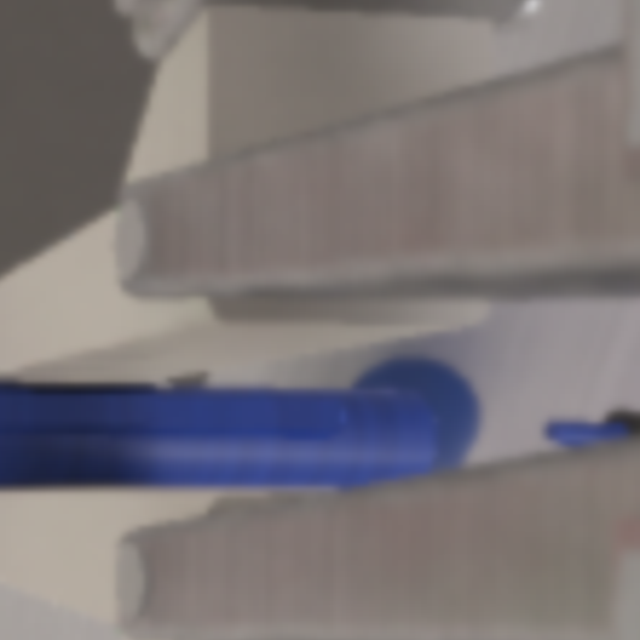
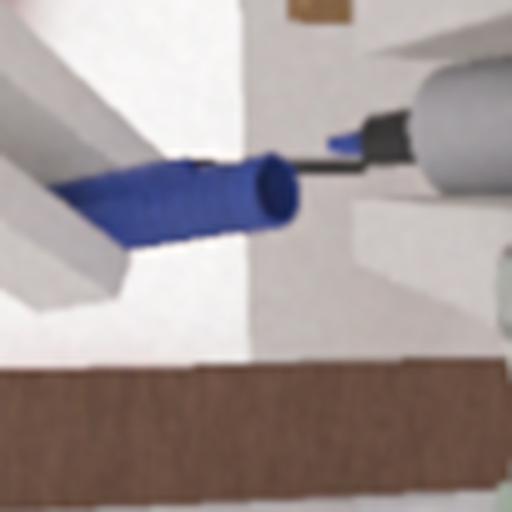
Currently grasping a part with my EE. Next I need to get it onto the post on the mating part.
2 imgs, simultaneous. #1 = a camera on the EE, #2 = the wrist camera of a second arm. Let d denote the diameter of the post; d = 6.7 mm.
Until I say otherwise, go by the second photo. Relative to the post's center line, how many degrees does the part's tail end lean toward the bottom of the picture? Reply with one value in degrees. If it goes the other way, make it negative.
5

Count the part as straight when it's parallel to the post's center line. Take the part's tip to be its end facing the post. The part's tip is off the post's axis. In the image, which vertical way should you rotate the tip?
Down

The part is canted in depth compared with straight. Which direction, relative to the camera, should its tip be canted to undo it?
Toward the camera

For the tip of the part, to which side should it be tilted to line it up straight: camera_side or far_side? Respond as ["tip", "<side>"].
["tip", "camera_side"]

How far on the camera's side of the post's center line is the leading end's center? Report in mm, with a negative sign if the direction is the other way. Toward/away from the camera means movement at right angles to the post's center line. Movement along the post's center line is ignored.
-2

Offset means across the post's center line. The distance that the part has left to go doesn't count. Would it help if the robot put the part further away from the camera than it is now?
No

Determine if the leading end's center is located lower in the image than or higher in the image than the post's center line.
Lower

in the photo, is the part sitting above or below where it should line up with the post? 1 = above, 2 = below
2

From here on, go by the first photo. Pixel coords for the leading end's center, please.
(408, 441)

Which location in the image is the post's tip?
(550, 430)

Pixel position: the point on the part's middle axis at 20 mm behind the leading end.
(210, 438)

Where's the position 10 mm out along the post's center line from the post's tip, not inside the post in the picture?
(453, 415)

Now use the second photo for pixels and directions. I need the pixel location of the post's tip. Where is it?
(331, 145)

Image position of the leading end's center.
(278, 190)

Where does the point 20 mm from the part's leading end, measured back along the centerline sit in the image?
(164, 211)

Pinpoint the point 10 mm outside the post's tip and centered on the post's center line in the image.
(270, 151)

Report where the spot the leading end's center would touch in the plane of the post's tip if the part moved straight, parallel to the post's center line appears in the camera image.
(347, 184)

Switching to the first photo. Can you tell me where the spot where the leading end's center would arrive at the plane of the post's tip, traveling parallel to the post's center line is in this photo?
(517, 457)

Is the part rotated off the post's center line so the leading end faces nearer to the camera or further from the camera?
Further

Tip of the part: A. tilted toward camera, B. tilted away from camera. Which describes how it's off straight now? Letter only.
B
